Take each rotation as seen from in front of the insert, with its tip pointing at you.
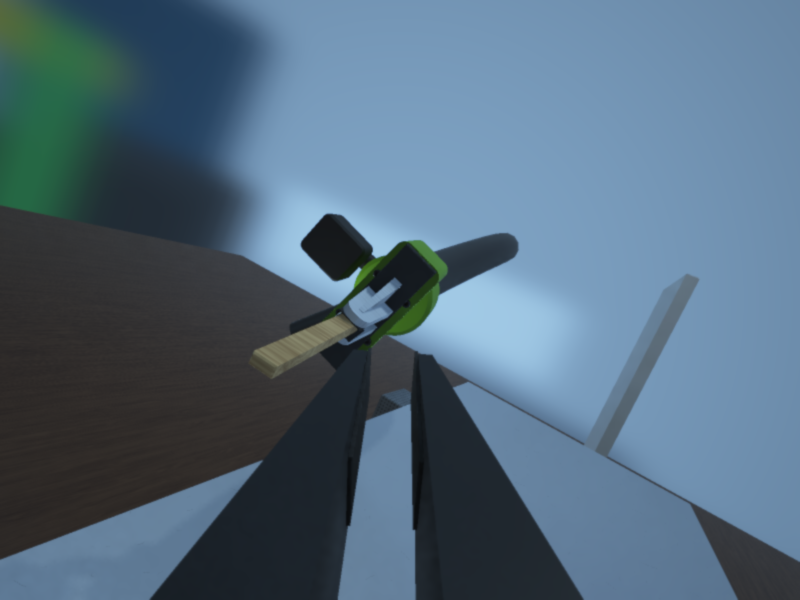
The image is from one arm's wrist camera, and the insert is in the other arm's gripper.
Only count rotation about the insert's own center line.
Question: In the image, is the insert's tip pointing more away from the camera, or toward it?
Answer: toward

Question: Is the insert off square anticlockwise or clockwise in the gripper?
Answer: anticlockwise

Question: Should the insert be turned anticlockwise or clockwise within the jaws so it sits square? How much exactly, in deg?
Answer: clockwise, 16 deg
